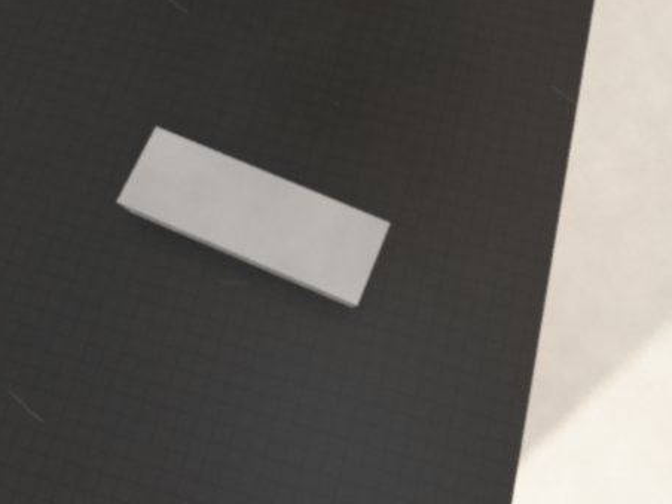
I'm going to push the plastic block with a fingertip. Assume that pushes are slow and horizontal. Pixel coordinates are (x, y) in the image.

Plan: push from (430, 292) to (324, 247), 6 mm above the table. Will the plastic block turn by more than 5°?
No
